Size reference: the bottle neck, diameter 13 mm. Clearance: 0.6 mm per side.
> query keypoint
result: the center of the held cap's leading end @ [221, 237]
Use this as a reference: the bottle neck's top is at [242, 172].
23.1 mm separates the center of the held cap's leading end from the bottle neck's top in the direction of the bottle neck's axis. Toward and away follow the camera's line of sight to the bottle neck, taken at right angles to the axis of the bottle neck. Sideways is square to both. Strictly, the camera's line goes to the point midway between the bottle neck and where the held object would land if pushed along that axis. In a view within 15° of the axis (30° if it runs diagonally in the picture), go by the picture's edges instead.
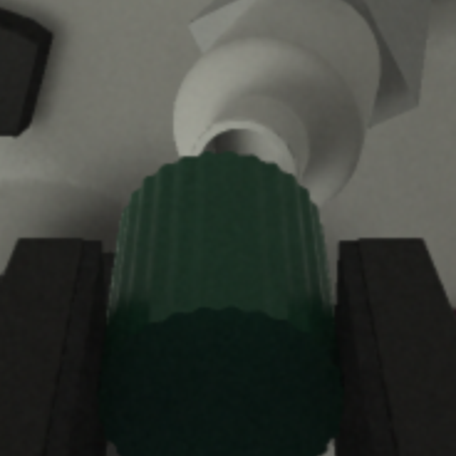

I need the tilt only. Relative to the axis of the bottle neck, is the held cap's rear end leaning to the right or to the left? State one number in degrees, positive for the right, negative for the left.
17

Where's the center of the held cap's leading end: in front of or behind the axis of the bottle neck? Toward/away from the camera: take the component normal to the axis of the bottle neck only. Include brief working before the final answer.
Leading end at [221, 237], bottle neck at [242, 172]
Gap along the axis ≈ 23.1 mm
Pushed straight on, it lands at [264, 152]
Its miss has a component of 27.7 px toward the viewer
Scale that way ≈ 8.02 px/mm
Offset = 27.7 / 8.02 = 3.5 mm
Final answer: In front

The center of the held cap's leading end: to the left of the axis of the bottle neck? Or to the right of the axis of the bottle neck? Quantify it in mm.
1.2 mm right

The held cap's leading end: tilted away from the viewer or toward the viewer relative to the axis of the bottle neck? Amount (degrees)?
7° toward

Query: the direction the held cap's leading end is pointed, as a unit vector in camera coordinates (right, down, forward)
[0.00, -0.41, 0.91]

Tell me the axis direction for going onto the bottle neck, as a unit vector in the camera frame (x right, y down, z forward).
[0.22, -0.19, 0.96]
